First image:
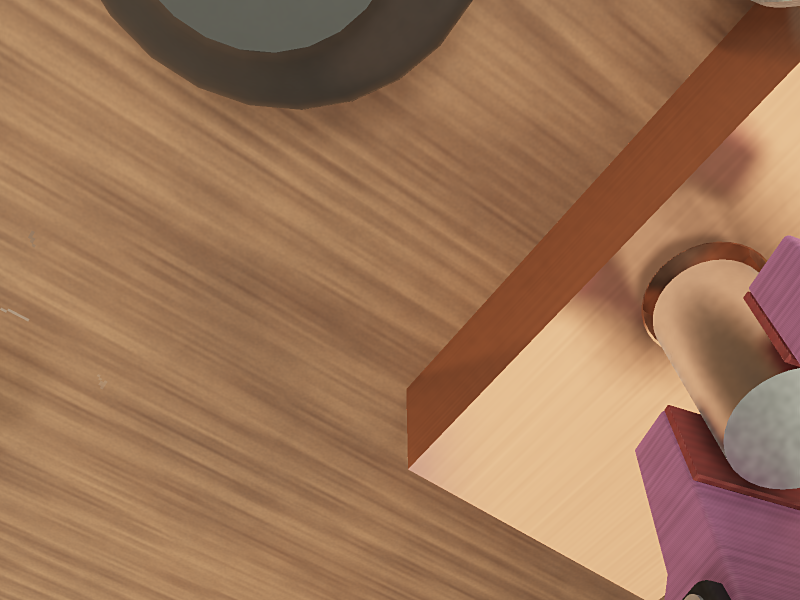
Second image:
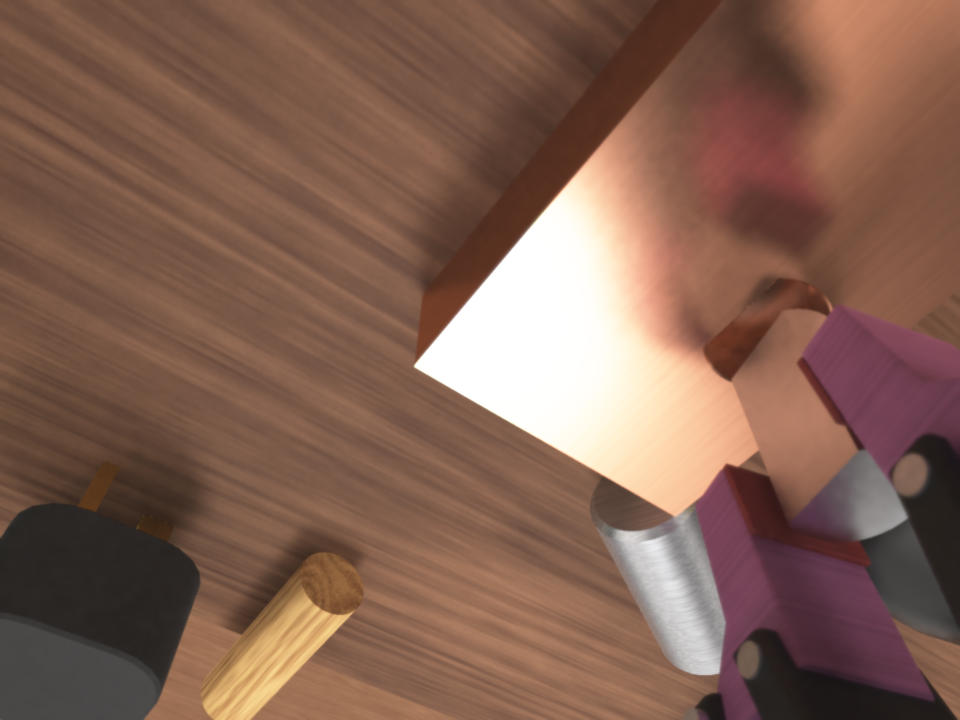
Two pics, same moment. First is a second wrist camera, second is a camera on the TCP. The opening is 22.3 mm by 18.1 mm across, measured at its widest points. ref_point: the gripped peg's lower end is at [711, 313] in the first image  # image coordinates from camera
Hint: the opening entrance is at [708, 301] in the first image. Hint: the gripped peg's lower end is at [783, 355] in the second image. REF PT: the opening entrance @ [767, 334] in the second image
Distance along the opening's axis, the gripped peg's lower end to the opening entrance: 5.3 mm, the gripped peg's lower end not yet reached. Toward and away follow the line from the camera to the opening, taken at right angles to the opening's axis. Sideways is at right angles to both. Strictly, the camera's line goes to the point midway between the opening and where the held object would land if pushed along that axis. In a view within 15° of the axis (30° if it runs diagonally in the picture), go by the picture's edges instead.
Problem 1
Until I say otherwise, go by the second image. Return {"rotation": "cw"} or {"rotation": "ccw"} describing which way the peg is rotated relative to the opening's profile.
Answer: {"rotation": "ccw"}

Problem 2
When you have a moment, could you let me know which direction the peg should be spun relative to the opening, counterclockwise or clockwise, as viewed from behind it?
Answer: Clockwise

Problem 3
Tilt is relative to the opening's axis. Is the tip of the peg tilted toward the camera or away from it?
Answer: toward

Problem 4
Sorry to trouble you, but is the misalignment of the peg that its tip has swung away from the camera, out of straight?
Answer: No

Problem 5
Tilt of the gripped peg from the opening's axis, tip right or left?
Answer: Right

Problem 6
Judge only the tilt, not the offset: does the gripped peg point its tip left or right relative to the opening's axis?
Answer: Right

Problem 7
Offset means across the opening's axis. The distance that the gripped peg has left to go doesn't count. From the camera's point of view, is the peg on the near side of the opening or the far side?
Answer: The far side.

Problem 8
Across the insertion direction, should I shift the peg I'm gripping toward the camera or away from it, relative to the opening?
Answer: I should shift it toward the camera.
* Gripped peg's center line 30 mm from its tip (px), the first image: [790, 418]
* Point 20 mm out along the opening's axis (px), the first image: [752, 368]
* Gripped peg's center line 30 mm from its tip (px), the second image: [848, 484]
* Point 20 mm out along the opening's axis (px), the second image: [806, 404]
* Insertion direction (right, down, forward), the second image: [0.00, -0.57, 0.82]
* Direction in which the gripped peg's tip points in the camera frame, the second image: [0.00, -0.62, 0.78]
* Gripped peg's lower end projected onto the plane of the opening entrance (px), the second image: [774, 338]
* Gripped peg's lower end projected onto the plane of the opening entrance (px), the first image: [701, 297]

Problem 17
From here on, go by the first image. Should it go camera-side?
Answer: No.

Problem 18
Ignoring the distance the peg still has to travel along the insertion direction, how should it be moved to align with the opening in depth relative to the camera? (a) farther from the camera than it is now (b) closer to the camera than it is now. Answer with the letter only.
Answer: a
